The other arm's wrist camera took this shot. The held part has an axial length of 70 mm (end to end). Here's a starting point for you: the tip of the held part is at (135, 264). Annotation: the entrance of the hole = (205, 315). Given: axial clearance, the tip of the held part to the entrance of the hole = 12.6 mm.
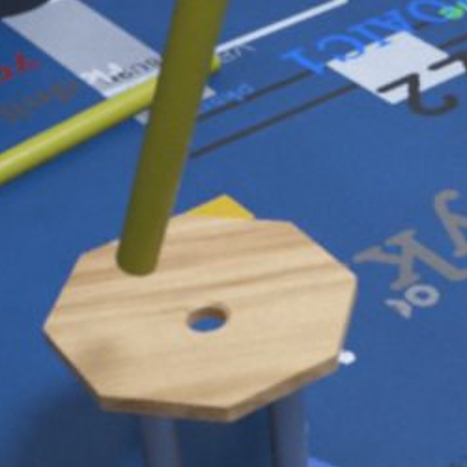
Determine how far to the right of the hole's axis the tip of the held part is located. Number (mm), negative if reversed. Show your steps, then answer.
Leading end at (135, 264), hole at (205, 315)
Gap along the axis ≈ 12.6 mm
Pushed straight in, it lands at (148, 343)
Its miss has a component of 60.4 px left
Scale that way ≈ 7.81 px/mm
Offset = 60.4 / 7.81 = 7.7 mm
Answer: -7.7

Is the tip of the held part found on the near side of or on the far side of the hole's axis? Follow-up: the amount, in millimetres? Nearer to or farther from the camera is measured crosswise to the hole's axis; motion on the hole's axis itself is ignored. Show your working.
Leading end at (135, 264), hole at (205, 315)
Gap along the axis ≈ 12.6 mm
Pushed straight in, it lands at (148, 343)
Its miss has a component of 19.7 px to the near side
Scale that way ≈ 4.91 px/mm
Offset = 19.7 / 4.91 = 4.0 mm
Answer: 4.0 mm to the near side

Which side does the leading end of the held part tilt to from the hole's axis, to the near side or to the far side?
far side

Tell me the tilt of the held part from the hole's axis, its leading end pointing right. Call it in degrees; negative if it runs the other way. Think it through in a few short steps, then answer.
Leading end at (135, 264)
30 mm back along its center line: (185, 67)
If it were straight, that would be at (97, 34)
The difference has a component of 82.3 px right
At about 9.62 px/mm, that's 82.3 / 9.62 = 8.6 mm
Its back end leans asin(8.6 / 30) = 17° that way, so its leading end points left
Answer: -17
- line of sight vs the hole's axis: 51 deg
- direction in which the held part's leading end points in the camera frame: [-0.27, 0.60, 0.75]
